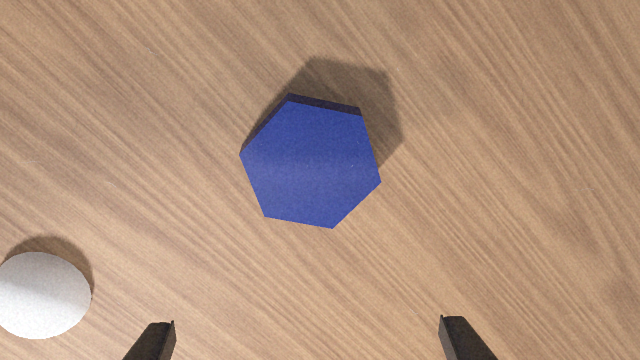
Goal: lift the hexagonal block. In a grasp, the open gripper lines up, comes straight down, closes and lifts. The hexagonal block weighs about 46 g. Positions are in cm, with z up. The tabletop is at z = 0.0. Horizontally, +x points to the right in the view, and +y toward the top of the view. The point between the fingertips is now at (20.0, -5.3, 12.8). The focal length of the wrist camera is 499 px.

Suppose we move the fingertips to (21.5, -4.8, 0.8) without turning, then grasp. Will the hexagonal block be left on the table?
Yes.

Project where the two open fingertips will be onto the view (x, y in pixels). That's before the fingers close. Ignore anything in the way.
(259, 158) and (410, 156)
